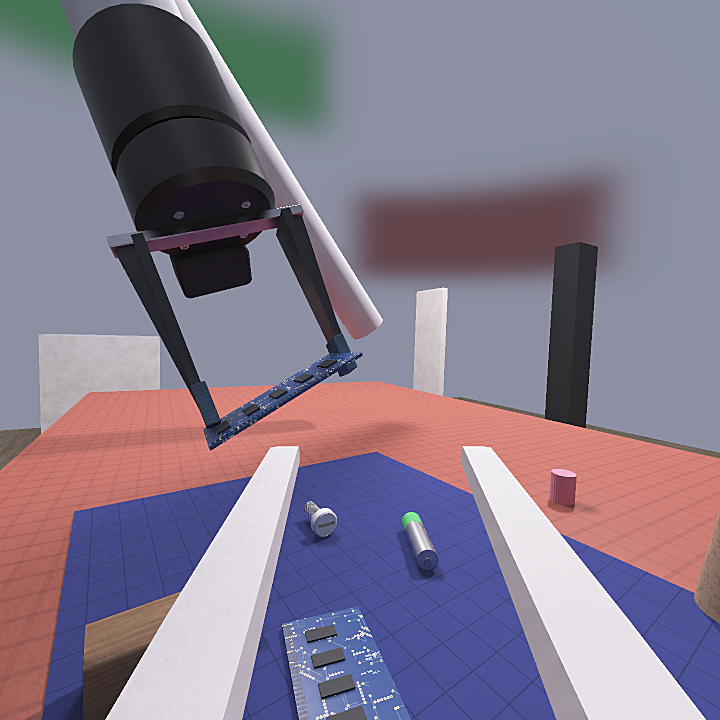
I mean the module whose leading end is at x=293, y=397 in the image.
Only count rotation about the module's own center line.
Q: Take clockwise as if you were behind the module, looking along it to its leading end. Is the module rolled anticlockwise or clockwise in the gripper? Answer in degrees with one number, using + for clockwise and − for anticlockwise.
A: 10.2

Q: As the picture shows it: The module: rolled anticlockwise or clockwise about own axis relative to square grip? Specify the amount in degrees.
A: 10.2° anticlockwise

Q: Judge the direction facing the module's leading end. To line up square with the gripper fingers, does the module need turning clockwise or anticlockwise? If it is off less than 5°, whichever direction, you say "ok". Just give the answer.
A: clockwise

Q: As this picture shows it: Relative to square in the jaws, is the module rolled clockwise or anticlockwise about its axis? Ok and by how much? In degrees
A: 10.2° anticlockwise
